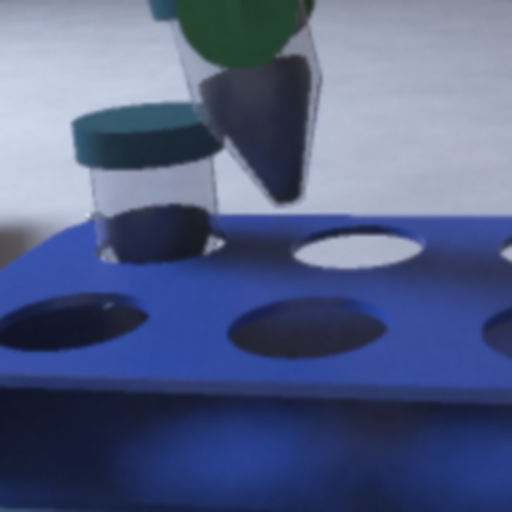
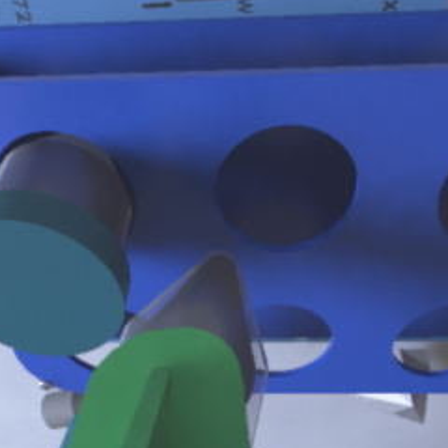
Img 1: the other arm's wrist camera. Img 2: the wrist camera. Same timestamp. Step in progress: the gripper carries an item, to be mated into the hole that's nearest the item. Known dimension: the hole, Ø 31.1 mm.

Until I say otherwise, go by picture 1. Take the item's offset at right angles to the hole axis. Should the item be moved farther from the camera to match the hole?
Yes
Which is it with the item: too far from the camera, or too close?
Too close to the camera, 4.3 mm.
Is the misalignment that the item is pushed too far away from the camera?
No
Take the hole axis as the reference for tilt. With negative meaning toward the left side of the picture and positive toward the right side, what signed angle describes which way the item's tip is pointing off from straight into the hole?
+10.8°
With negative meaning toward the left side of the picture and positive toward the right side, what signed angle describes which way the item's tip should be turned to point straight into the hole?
-10.8°
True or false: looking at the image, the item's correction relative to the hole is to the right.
True
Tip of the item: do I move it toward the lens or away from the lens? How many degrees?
Toward the lens, 2.0°
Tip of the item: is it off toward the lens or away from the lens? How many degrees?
Away from the lens, 2.0°
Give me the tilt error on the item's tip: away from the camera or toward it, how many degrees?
Away from the camera, 2.0°
